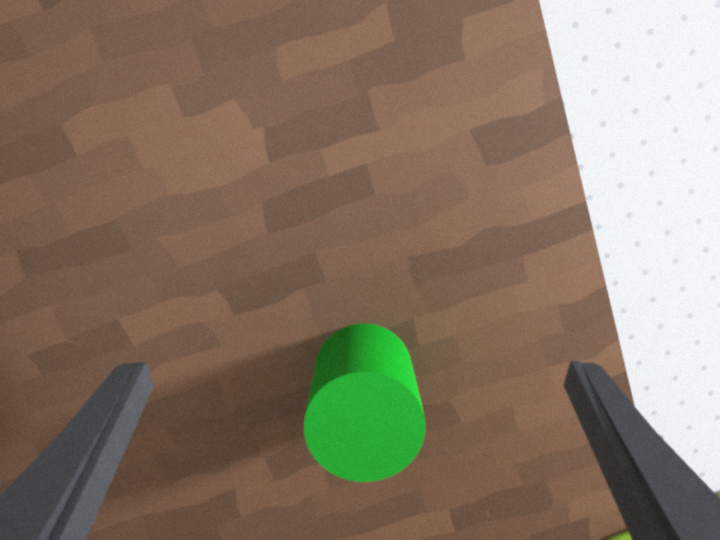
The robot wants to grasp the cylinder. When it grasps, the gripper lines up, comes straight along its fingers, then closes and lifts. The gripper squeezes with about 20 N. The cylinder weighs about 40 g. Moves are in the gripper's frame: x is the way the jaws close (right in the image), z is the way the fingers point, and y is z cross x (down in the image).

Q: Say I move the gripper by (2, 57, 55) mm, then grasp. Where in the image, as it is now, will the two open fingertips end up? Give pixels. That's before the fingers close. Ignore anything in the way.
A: (253, 380) and (477, 380)

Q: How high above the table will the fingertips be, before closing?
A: 31 mm

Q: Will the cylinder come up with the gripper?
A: Yes
